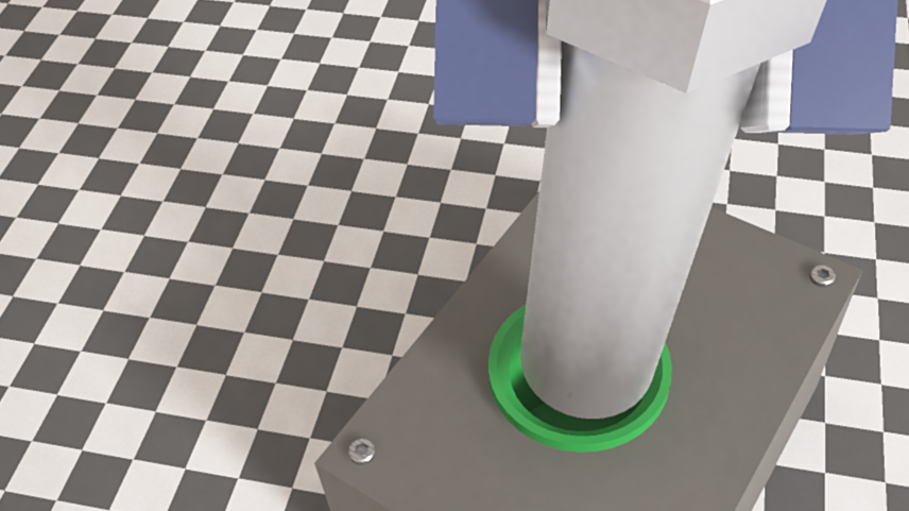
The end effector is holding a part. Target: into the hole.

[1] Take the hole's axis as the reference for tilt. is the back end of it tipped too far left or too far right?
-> right
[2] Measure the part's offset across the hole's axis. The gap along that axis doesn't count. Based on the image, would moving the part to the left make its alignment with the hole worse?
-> No
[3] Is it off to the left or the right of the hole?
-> right
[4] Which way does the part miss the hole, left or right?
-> right
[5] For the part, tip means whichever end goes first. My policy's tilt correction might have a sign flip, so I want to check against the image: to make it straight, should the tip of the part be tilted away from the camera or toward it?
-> The tip should be tilted toward the camera.
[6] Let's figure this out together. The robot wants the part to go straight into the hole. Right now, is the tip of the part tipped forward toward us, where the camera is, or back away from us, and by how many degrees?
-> Back away from us, 4 degrees.
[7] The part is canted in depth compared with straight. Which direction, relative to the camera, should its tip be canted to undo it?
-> Toward the camera
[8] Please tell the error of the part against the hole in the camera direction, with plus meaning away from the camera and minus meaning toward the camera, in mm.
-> -5.1 mm
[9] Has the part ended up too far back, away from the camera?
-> No
